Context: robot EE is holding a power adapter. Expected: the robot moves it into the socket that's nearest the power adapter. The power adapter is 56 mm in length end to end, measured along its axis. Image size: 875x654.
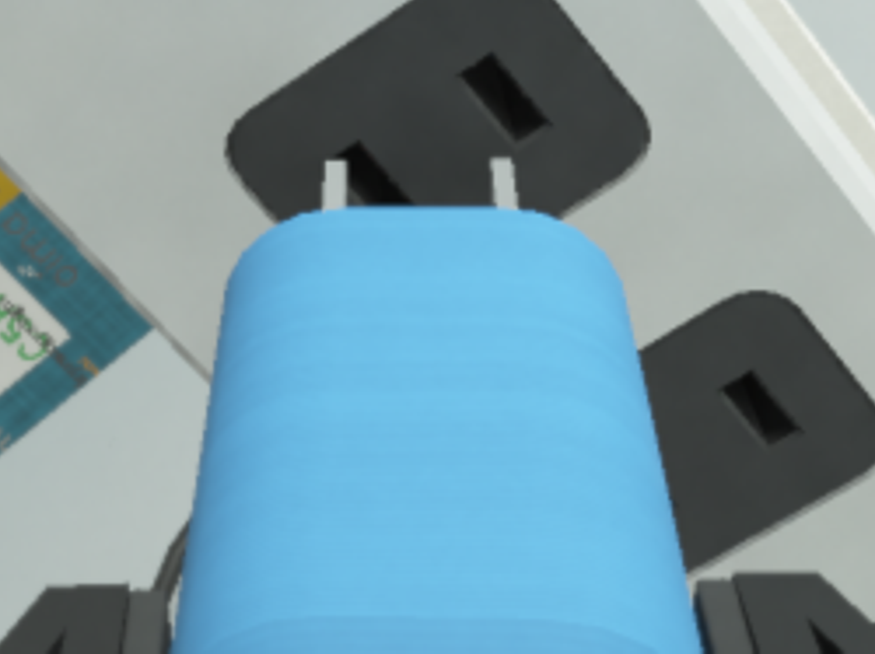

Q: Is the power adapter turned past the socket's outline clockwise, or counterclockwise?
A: clockwise
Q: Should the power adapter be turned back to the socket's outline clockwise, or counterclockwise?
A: counterclockwise
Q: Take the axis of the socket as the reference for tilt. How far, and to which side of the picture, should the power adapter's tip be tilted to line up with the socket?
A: 4° to the left
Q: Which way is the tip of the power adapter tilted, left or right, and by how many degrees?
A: Right, 4 degrees
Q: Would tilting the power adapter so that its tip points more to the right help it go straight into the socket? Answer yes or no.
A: no
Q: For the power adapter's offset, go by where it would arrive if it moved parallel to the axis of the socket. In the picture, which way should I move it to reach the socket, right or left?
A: right
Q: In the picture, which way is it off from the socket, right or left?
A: left
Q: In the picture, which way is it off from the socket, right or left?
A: left
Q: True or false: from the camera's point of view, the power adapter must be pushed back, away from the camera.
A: False
